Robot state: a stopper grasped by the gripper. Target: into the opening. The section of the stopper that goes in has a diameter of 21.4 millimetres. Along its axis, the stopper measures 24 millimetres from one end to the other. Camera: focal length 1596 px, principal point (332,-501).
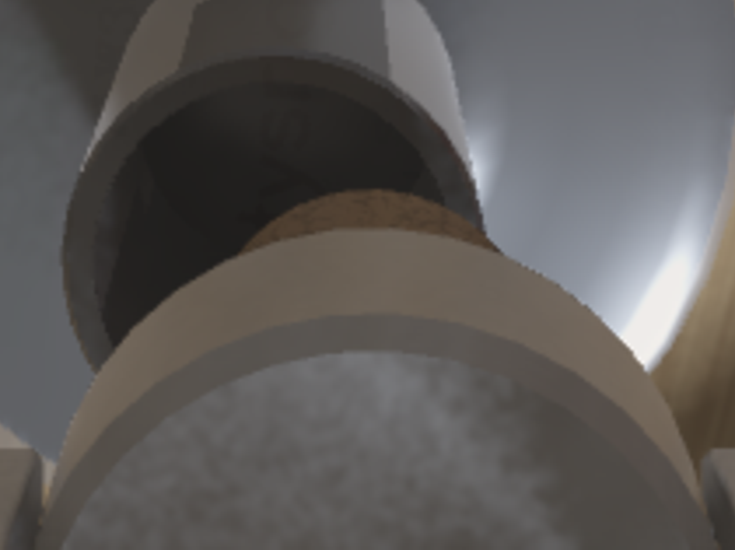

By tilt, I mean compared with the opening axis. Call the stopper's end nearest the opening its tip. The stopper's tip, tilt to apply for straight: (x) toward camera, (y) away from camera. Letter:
y
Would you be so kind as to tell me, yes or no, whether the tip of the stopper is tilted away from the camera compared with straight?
No
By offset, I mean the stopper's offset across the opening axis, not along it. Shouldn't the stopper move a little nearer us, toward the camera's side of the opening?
Yes
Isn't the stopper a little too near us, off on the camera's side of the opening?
No
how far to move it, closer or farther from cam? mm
closer, 1.4 mm
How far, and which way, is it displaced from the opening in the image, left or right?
5.6 mm right
